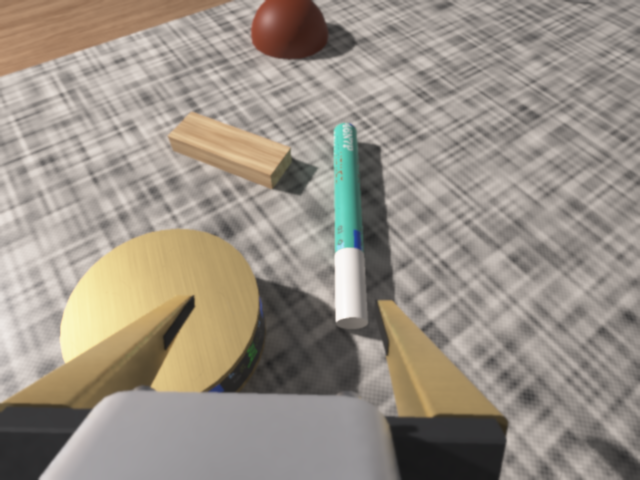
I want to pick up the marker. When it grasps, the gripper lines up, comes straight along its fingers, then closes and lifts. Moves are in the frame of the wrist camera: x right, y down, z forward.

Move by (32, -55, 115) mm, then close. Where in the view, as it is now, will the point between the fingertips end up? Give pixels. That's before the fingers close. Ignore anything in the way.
(350, 188)

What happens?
It's held firmly, and lifts cleanly.

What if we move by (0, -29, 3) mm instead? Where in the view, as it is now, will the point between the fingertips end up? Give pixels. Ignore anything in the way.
(285, 223)

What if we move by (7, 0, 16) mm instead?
(305, 296)

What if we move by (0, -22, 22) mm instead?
(289, 242)

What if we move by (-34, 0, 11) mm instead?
(198, 298)
